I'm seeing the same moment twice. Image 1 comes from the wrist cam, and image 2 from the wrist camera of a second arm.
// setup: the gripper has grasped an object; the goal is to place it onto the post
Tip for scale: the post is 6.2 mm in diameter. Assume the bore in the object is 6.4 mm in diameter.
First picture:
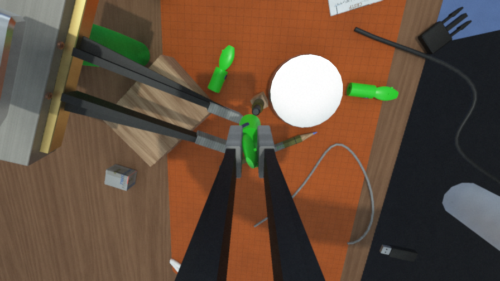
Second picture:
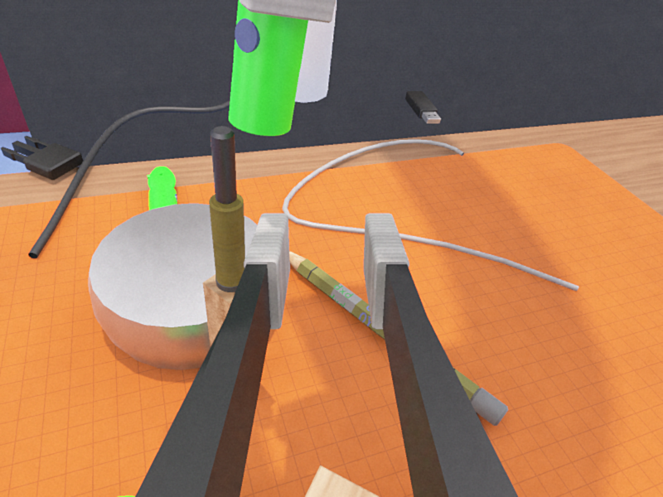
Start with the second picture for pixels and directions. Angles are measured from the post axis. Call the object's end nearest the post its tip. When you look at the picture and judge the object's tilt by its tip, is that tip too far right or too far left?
The tip is too far left.
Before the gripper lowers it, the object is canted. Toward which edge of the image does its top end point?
Right
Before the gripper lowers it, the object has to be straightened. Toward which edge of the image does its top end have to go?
Left
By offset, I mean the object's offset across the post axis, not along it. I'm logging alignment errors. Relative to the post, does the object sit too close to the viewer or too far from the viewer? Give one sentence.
It sits too close to the viewer.
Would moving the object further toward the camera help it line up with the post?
No
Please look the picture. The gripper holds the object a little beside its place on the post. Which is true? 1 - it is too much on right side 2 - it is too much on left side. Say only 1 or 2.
1
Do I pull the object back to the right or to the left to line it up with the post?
left
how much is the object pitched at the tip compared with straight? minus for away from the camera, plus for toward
+7°
